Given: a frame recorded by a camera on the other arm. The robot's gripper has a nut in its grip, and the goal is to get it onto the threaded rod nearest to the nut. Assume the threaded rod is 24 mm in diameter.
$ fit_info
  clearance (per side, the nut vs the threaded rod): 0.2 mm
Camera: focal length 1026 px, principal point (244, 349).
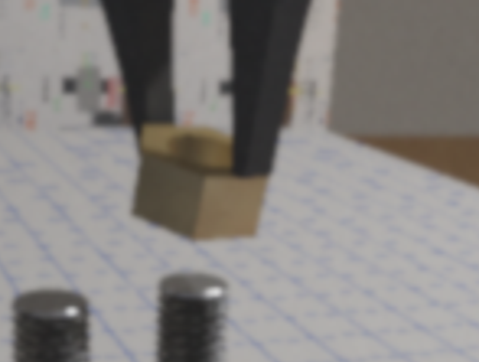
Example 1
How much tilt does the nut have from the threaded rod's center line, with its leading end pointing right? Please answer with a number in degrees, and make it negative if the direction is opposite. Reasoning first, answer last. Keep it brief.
Leading end at (193, 211)
20 mm back along its center line: (205, 151)
If it were straight, that would be at (196, 147)
The difference has a component of 8.9 px right
At about 3.33 px/mm, that's 8.9 / 3.33 = 2.7 mm
Its rear end leans asin(2.7 / 20) = 8° that way, so its leading end points left
Final answer: -8
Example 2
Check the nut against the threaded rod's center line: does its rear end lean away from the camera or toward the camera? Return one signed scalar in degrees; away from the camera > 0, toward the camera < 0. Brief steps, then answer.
If it were straight, the nut would be seen about 77° from end-on
It's seen about 67° from end-on
Its rear end leans 77 - 67 = 10° toward the camera, so its leading end points away from the camera
Final answer: -10
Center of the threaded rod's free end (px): (193, 281)
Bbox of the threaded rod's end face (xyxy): [159, 271, 227, 292]
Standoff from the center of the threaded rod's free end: 23.7 mm
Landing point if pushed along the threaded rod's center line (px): (190, 285)
